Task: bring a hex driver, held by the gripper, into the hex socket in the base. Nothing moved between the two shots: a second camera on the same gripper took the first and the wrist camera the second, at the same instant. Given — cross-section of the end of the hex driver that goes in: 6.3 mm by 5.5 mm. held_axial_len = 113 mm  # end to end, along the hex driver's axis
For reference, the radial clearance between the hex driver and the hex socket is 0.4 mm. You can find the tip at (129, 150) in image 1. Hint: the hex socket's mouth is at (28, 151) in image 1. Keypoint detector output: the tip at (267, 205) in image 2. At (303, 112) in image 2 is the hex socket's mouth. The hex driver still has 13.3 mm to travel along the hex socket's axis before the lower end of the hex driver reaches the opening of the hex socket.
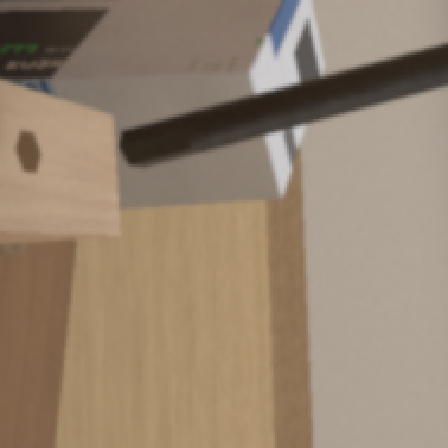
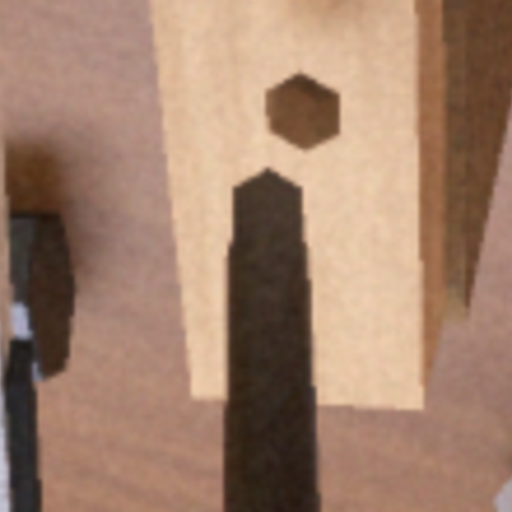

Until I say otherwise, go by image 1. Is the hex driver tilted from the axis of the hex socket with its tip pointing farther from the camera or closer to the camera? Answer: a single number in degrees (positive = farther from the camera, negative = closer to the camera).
9
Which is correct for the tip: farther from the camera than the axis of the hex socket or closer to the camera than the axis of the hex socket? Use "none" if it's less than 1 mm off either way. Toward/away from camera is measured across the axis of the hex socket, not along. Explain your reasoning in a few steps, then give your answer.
Image 1: tip at (129, 150), hex socket at (28, 151)
Image 2: tip at (267, 205), hex socket at (303, 112)
Let g be the gap along the axis, d the offset away from image 1's camera, and s the offset downward in image 1
s ≈ 0.6 mm
In image 1 it looks 12.0 mm out along the axis: 0.91 g + 0.42 d = 12.0
In image 2 it looks 7.3 mm out along the axis: 0.54 g + 0.76 d + 0.37 s = 7.3
Solving: g = 13.2 mm, d = -0.1 mm
So: none
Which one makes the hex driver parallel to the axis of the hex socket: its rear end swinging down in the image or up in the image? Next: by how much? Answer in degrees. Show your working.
Tip at (129, 150)
30 mm back along its center line: (325, 97)
If it were straight, that would be at (342, 138)
The difference has a component of 41.7 px up in the image
At about 6.57 px/mm, that's 41.7 / 6.57 = 6.3 mm
Its rear end leans asin(6.3 / 30) = 12° that way, so its tip points down in the image
So: down, 12°
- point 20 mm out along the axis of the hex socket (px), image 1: (178, 143)
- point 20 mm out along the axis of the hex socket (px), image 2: (260, 256)
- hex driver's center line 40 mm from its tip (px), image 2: (270, 443)
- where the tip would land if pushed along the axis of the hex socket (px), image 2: (295, 111)
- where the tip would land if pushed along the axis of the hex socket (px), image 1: (28, 155)
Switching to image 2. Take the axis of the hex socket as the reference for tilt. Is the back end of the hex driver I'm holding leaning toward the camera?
Yes.
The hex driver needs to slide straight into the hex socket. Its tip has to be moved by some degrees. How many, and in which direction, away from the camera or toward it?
14 degrees, toward the camera.
